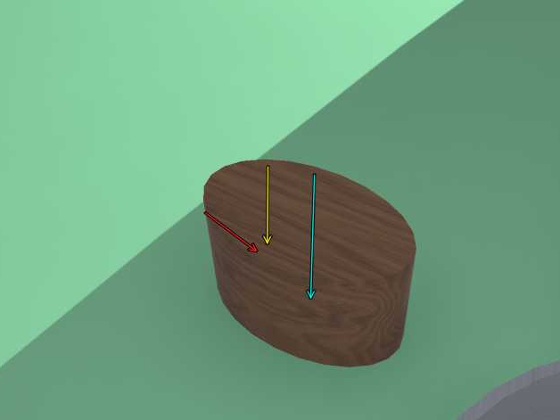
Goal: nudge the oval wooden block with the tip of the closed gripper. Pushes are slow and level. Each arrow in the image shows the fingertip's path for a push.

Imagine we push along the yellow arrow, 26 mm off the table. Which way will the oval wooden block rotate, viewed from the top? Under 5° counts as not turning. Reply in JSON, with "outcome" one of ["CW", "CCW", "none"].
{"outcome": "CCW"}
